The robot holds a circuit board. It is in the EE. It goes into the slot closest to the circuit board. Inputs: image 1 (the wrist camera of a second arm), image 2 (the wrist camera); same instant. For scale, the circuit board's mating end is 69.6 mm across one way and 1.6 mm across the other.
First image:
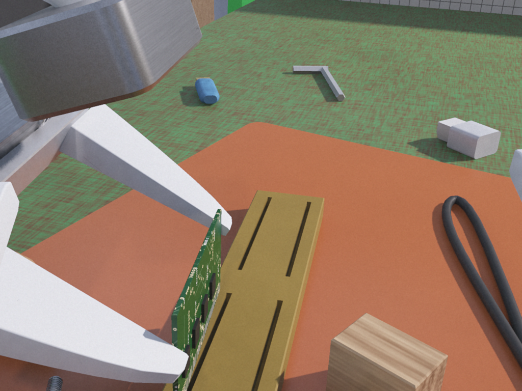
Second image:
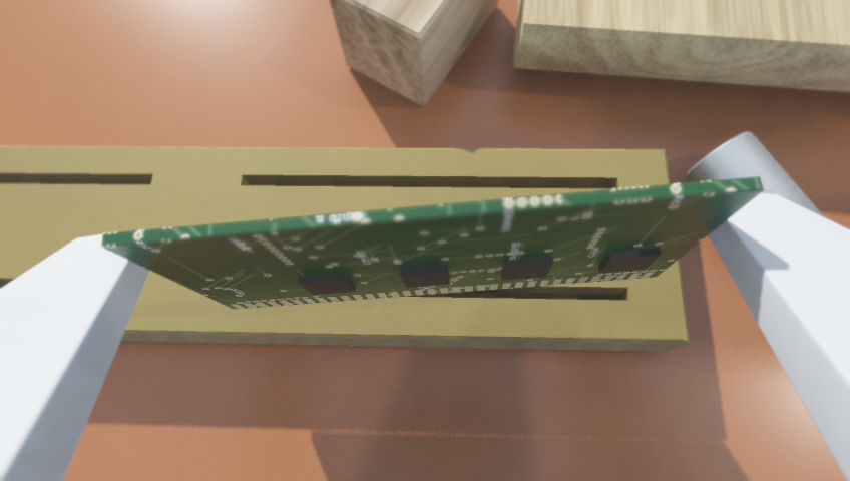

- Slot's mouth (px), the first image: [205, 350]
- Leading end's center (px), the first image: [200, 342]
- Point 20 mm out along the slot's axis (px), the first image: [204, 304]
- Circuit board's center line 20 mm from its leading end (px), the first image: [200, 293]
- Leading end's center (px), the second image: [439, 289]
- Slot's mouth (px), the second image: [424, 290]
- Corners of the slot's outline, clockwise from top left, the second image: [231, 281], [623, 287], [624, 300], [229, 293]
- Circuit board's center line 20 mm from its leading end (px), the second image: [430, 254]
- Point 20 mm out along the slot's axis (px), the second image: [420, 258]
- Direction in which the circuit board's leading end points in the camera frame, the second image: [0.09, 0.31, 0.95]
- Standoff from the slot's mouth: 5.2 mm
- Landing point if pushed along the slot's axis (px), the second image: [439, 296]
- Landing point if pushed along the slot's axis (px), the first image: [200, 354]

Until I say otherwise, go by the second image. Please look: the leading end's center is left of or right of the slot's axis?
Right

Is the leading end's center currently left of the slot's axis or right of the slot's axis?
Right

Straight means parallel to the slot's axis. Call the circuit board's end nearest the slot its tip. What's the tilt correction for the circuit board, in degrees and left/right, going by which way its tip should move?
3.1° left

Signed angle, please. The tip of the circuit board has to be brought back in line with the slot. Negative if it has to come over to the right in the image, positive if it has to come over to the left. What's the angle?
3.1°

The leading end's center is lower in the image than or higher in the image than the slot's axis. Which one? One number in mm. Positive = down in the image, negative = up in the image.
+1.0

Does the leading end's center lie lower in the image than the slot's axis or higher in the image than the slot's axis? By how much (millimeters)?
1.0 mm lower

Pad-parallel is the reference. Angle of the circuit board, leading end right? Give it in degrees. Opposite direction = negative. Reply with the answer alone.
+3.6

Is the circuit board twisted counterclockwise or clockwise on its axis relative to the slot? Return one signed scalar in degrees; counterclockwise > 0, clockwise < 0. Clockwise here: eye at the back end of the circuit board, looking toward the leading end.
+4.7

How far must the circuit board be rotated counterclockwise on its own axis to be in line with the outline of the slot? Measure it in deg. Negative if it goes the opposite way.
-4.7

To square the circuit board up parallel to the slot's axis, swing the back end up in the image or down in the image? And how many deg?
0.1° down
